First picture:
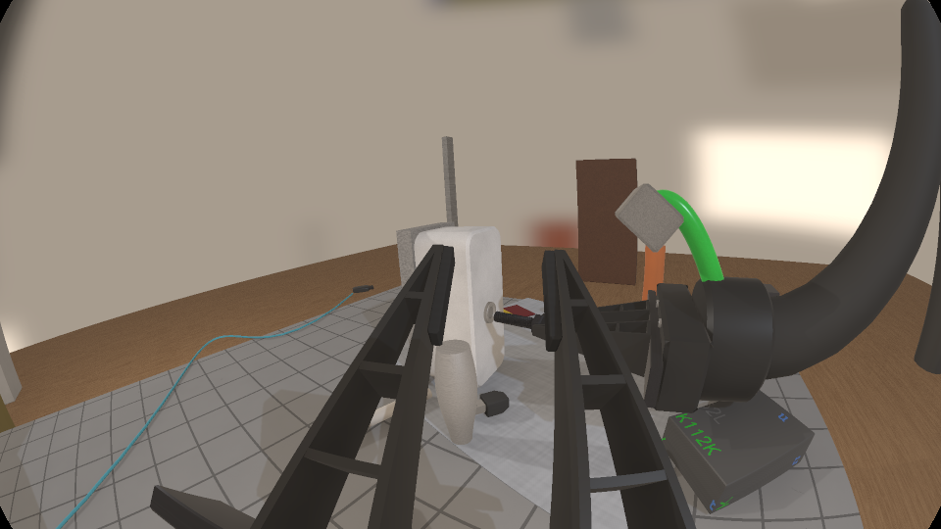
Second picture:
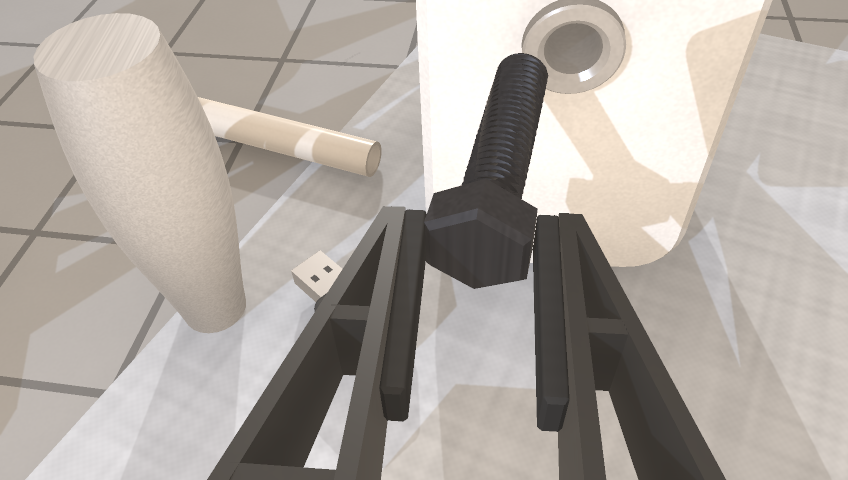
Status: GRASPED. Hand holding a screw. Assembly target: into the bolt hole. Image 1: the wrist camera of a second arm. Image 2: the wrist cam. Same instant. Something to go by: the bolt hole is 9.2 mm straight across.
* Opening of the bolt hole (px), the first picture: (491, 312)
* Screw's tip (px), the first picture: (496, 316)
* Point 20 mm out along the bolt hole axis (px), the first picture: (517, 315)
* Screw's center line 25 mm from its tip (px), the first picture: (527, 322)
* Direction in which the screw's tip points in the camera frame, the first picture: [-0.79, -0.08, 0.61]
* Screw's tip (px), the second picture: (522, 74)
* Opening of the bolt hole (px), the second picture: (573, 53)
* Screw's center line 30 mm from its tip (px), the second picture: (485, 214)
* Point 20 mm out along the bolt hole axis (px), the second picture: (581, 133)
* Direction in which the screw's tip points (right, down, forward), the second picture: [0.24, -0.73, 0.63]
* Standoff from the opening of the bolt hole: 7.5 mm
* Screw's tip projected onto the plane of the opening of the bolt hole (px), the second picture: (521, 46)
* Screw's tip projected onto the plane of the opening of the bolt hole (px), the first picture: (487, 315)
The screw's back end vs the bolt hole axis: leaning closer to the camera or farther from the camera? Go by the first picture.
Closer
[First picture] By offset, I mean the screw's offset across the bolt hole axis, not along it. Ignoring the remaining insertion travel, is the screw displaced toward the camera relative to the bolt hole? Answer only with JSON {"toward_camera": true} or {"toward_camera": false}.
{"toward_camera": true}
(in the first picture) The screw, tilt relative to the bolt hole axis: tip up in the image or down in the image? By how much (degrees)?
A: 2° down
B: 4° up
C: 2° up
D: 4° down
B
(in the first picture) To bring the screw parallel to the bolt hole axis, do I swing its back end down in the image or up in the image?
Up
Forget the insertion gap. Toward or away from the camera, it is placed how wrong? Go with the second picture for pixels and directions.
Too much toward the camera
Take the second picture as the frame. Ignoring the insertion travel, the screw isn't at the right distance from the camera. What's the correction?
Move it farther from the camera.
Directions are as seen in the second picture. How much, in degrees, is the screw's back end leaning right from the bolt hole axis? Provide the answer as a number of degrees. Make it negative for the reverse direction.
-9
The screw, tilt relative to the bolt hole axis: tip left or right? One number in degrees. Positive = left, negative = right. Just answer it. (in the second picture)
-9
